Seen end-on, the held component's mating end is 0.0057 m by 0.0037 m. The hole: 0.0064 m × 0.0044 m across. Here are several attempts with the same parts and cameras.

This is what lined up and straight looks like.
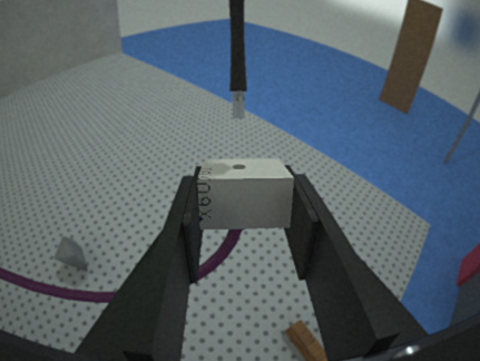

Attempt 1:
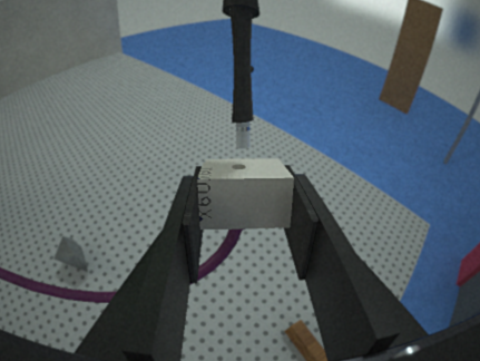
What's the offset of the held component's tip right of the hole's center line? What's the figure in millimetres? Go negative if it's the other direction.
1

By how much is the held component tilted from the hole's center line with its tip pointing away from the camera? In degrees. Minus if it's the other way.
0
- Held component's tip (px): [243, 147]
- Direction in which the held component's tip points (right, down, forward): [0.02, 0.95, 0.31]
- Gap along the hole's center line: 7 mm

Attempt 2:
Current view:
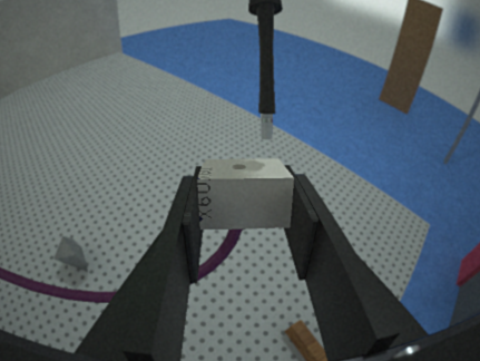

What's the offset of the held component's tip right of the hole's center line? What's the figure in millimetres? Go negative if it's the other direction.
9

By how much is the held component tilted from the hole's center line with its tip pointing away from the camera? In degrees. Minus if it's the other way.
0
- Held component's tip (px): [266, 138]
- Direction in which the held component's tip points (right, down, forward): [0.02, 0.95, 0.31]
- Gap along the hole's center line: 9 mm

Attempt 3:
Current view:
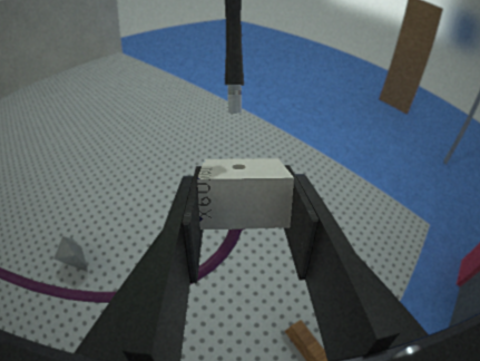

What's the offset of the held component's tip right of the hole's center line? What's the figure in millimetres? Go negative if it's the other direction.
-1

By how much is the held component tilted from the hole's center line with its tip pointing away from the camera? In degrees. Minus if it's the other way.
0
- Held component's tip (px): [235, 112]
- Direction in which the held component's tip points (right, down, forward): [0.02, 0.95, 0.31]
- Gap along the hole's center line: 18 mm

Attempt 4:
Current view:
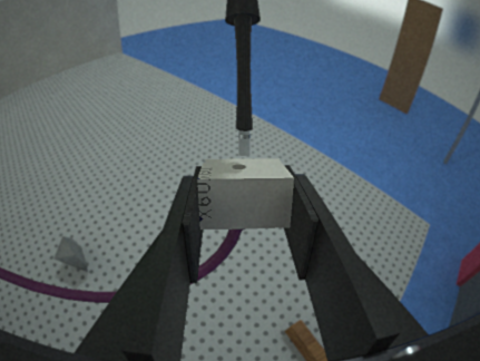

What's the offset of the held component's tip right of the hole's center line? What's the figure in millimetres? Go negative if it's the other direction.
2

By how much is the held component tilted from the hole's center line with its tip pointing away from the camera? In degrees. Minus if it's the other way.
0
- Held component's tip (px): [244, 154]
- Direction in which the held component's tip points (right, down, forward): [0.02, 0.95, 0.31]
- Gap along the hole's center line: 4 mm

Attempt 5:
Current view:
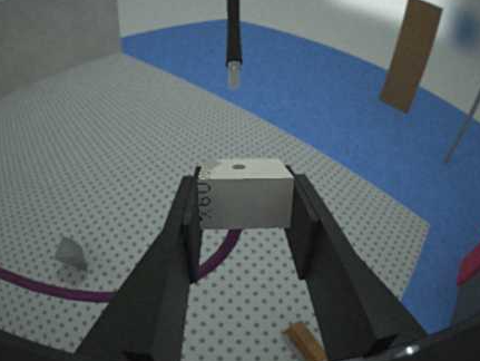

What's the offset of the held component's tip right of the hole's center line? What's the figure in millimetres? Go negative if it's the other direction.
-1

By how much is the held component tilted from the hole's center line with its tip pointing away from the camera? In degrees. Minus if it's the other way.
-10
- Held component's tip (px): [234, 87]
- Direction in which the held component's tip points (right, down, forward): [0.01, 0.99, 0.15]
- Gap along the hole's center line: 26 mm

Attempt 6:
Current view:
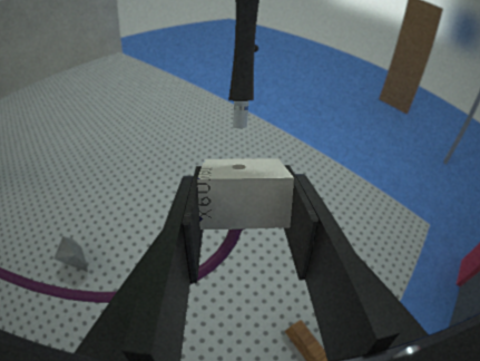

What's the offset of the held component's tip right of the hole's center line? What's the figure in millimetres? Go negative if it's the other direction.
0

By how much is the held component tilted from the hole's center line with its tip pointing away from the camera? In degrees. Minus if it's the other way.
3
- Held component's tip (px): [239, 127]
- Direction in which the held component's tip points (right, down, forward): [-0.05, 0.93, 0.37]
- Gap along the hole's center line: 13 mm

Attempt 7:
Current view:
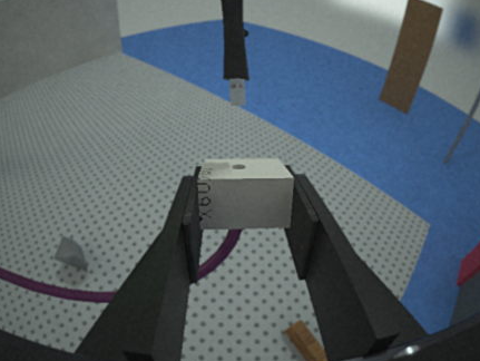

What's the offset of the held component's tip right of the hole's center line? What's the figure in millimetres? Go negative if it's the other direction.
0

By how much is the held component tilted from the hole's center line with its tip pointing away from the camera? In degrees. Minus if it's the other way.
-2
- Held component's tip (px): [238, 105]
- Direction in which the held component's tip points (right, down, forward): [0.05, 0.96, 0.28]
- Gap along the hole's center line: 20 mm
